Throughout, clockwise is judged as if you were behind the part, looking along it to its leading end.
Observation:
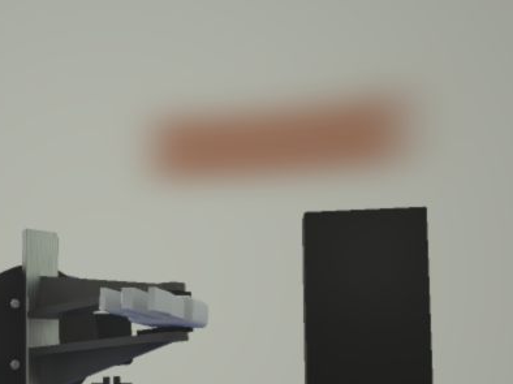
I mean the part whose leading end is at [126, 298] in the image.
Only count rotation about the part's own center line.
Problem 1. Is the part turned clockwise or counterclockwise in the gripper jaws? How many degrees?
Counterclockwise, 5°
